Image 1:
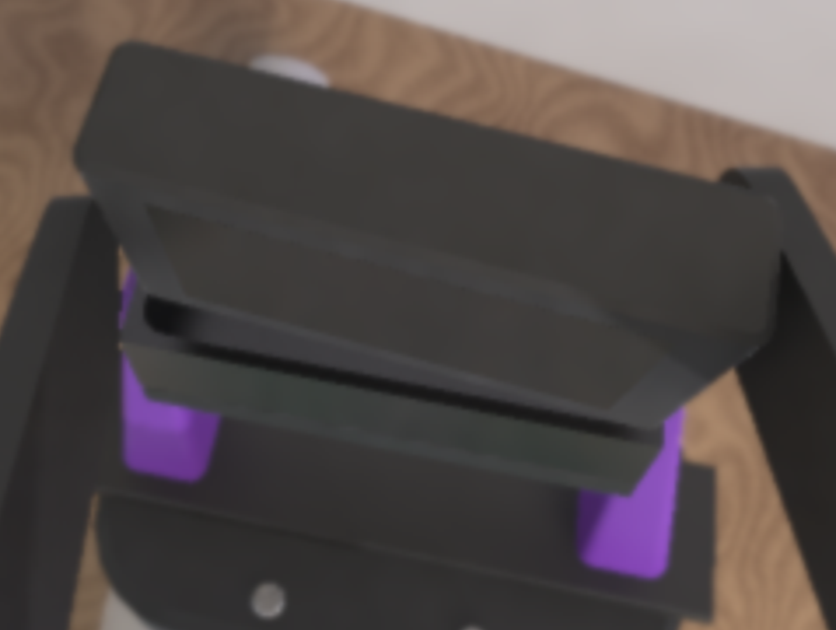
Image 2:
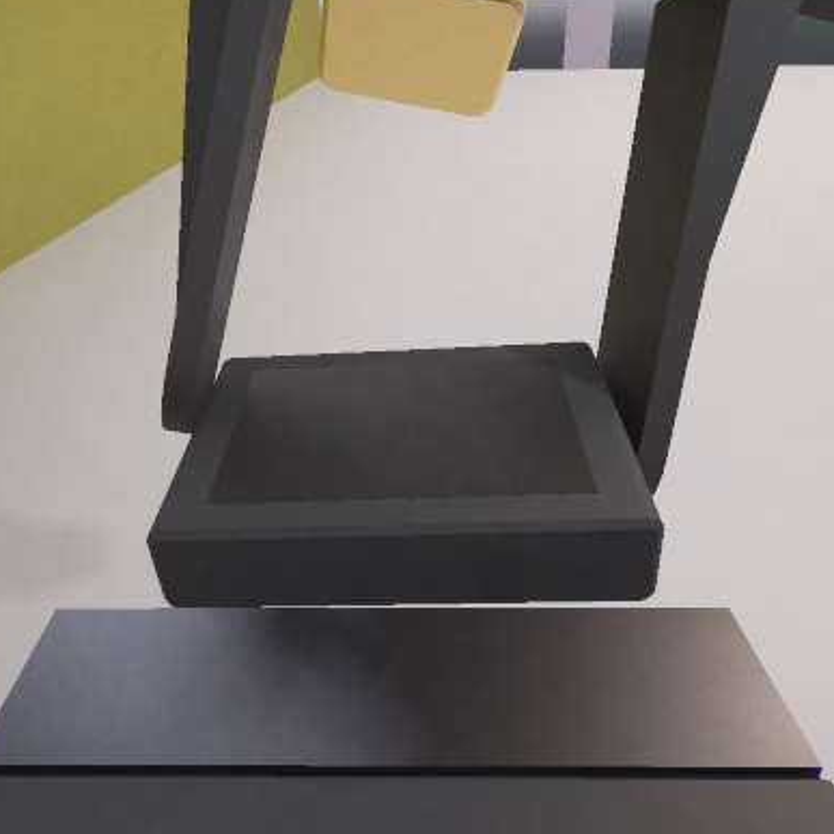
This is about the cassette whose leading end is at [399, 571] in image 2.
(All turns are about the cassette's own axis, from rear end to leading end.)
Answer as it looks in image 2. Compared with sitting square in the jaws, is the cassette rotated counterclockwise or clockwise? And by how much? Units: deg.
17° counterclockwise
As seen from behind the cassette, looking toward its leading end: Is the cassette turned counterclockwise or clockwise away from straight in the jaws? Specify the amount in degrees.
17° clockwise
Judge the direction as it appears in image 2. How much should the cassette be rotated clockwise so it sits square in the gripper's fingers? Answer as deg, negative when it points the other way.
17
